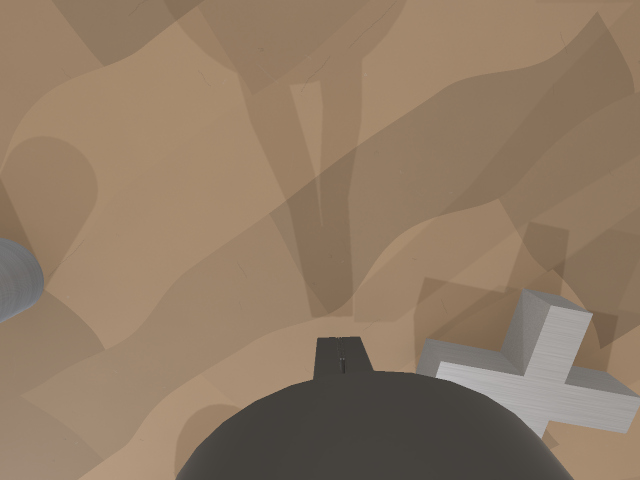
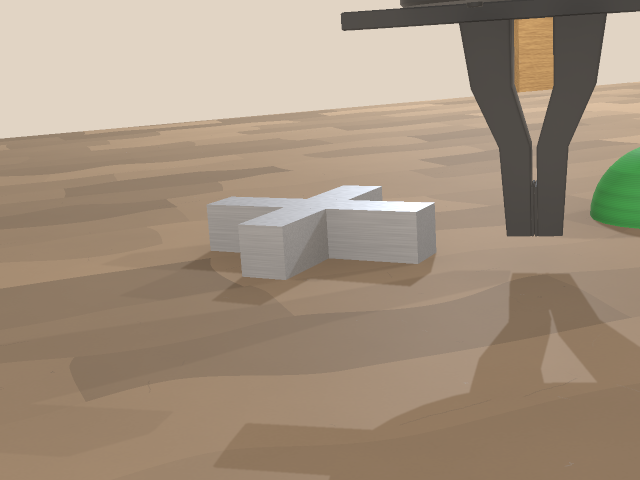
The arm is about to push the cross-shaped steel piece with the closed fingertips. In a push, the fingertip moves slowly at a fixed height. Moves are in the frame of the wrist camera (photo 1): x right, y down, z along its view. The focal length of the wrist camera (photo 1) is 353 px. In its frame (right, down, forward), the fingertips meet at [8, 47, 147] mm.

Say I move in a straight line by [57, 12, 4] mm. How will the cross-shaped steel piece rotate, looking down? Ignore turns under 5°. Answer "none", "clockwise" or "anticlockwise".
none
